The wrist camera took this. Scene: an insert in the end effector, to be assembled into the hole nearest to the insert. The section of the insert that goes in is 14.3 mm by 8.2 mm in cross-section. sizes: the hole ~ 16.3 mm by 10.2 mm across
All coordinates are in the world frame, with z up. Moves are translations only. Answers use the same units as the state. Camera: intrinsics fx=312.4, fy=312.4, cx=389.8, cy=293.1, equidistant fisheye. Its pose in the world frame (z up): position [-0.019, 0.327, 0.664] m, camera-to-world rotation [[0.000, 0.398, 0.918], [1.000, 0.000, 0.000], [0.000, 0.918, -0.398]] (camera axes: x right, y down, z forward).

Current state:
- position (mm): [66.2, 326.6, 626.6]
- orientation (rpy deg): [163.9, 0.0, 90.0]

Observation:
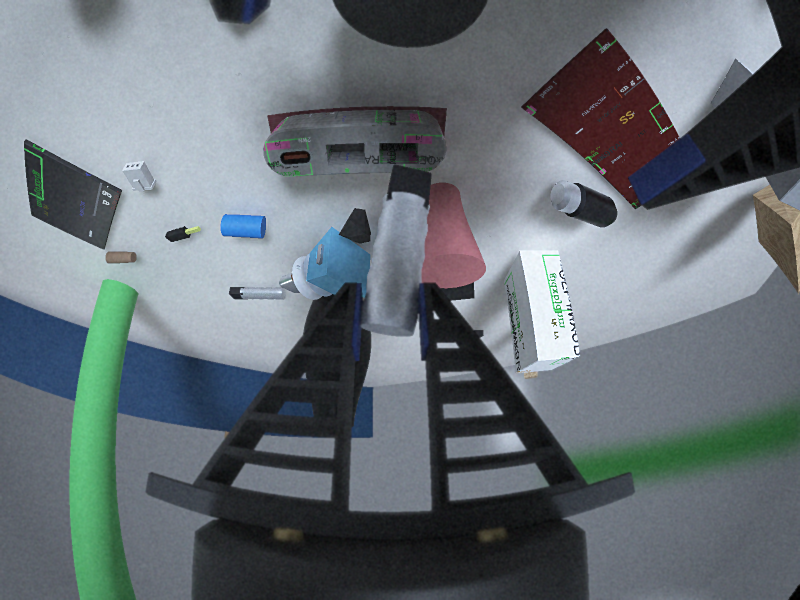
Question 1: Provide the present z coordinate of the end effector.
626.6
